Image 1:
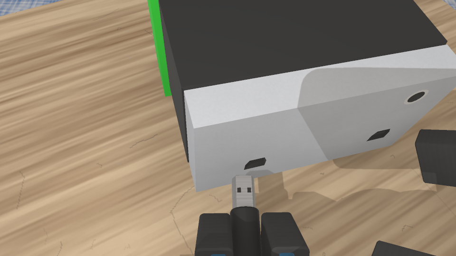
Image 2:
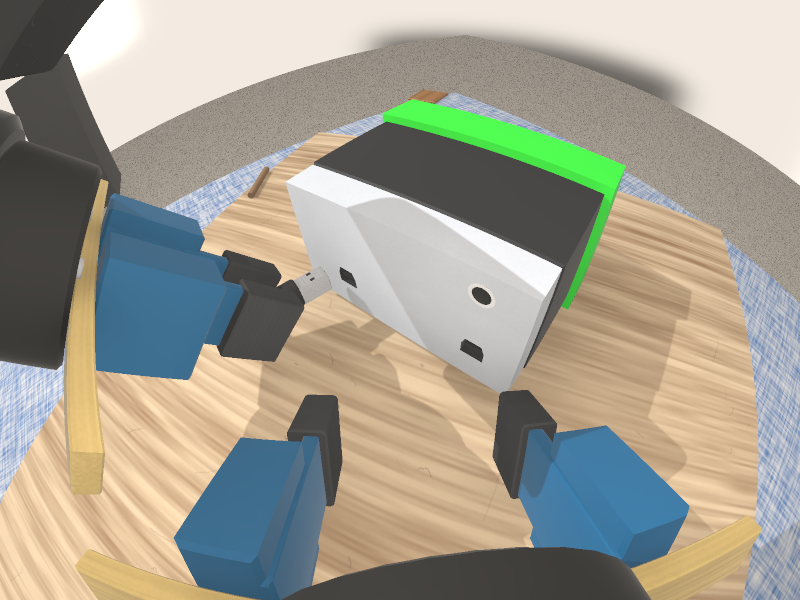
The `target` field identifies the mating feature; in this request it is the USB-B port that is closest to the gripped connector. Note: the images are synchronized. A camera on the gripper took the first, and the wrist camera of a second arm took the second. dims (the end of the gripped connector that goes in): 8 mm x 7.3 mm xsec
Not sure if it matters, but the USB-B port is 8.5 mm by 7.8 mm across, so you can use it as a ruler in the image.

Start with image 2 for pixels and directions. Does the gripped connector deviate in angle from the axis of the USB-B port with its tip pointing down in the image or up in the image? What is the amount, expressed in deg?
Down, 12°

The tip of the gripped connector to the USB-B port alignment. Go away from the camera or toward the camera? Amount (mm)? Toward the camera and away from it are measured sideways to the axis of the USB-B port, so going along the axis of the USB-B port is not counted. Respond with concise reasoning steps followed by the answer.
Image 2: tip at [325, 276], USB-B port at [347, 277]
Image 1: tip at [242, 178], USB-B port at [255, 163]
Let g be the gap along the axis, d the offset away from image 2's camera, and s the offset downward in image 2
s ≈ -5.7 mm
In image 2 it looks 6.1 mm out along the axis: 0.91 g + 0.41 d + 0.01 s = 6.1
In image 1 it looks -6.3 mm across the axis (right is positive): -0.83 d + 0.56 s = -6.3
Solving: g = 5.1 mm, d = 3.7 mm
=> Toward, 3.7 mm

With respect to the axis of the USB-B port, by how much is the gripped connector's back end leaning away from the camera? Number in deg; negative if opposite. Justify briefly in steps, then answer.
If it were straight, the gripped connector would be seen about 68° from end-on
It's seen about 78° from end-on
Its back end leans 78 - 68 = 10° away from the camera, so its tip points toward the camera
=> 10
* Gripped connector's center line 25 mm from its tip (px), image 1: [246, 250]
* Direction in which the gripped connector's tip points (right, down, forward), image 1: [-0.02, -0.86, 0.52]
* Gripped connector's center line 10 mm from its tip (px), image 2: [302, 289]
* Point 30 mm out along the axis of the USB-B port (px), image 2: [289, 329]
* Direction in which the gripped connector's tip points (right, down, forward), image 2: [0.80, -0.49, 0.35]
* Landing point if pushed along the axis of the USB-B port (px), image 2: [334, 268]
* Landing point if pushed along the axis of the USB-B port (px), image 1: [238, 166]

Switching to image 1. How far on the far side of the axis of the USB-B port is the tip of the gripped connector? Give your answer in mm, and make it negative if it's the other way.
-2.4

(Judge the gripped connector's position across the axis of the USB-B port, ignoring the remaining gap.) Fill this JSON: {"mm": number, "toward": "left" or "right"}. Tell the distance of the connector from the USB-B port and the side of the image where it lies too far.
{"mm": 6.3, "toward": "left"}

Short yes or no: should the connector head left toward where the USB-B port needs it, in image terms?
No
